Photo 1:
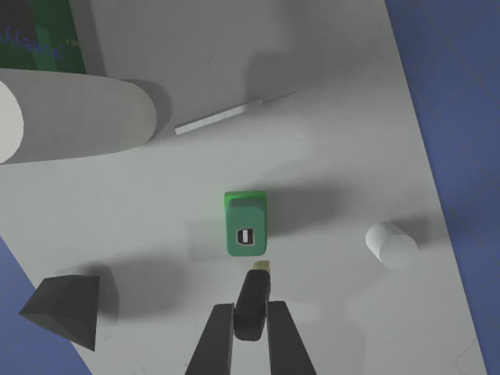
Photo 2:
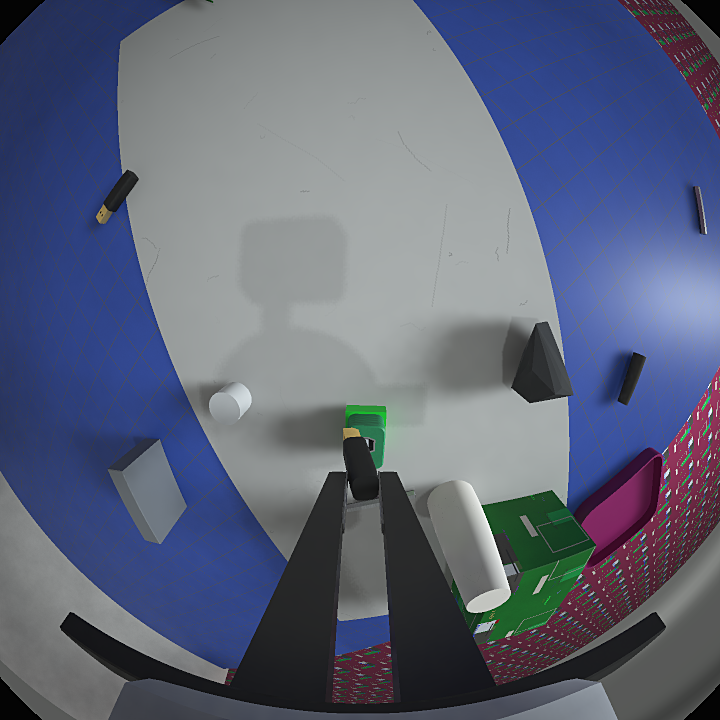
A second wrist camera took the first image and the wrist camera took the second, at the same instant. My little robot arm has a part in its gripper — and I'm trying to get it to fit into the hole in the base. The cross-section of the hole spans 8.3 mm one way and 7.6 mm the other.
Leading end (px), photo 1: (262, 267)
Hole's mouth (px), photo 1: (245, 236)
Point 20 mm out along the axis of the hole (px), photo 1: (244, 255)
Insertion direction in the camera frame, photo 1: [0.00, -0.24, 0.97]
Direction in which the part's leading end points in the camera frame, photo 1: [0.17, -0.23, 0.96]
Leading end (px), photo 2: (350, 434)
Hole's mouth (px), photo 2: (366, 445)
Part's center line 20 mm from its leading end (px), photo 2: (357, 457)
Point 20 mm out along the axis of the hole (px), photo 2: (366, 466)
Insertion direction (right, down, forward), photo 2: [0.00, -0.24, 0.97]
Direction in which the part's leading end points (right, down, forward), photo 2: [-0.17, -0.25, 0.95]
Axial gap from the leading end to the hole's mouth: 10 mm
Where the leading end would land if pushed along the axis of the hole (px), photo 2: (351, 425)
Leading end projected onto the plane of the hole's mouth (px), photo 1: (261, 257)
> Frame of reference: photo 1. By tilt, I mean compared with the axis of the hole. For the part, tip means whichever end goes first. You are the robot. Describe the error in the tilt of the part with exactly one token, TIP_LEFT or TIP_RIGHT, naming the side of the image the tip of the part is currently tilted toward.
TIP_RIGHT
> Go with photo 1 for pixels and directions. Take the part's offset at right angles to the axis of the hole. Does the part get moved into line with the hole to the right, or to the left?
left
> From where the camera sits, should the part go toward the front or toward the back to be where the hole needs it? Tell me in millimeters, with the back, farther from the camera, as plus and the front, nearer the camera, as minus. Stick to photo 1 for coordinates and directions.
-11 mm
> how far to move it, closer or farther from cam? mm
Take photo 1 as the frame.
closer, 11 mm
